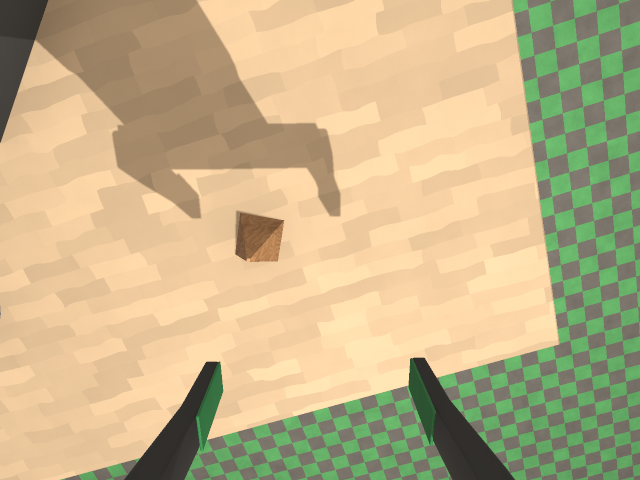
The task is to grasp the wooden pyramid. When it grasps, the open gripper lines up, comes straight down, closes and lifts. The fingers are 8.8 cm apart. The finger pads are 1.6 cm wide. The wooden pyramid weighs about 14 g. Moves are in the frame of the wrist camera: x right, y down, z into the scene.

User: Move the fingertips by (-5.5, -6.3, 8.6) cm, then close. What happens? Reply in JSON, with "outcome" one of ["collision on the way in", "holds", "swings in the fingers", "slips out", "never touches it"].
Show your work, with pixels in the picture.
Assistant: Open fingertips: (175, 241) and (301, 239)
Their height above the table: 3.3 cm
Way in: clear.
The fingers overlap it by 2.0 cm from their tips.
Width at the pads: 1.4 cm
Once gripped, the pads press on it about 20° from head-on.
Weight: about 14 g
Center of mass: (256, 242), 0.3 cm horizontally from the middle of where it's gripped
The pads can hold that.
Answer: {"outcome": "holds"}

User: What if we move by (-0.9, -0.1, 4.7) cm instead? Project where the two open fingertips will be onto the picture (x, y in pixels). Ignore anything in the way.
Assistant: (228, 345) and (375, 342)

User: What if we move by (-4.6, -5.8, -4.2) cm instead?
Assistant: (60, 256) and (309, 253)

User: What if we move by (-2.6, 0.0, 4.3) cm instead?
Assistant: (196, 348) and (346, 345)

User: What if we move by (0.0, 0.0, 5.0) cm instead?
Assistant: (244, 345) and (389, 342)

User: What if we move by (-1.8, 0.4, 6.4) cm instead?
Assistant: (221, 345) and (357, 342)

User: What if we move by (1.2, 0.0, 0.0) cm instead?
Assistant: (246, 376) and (433, 372)

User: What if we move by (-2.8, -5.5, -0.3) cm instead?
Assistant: (160, 259) and (351, 256)
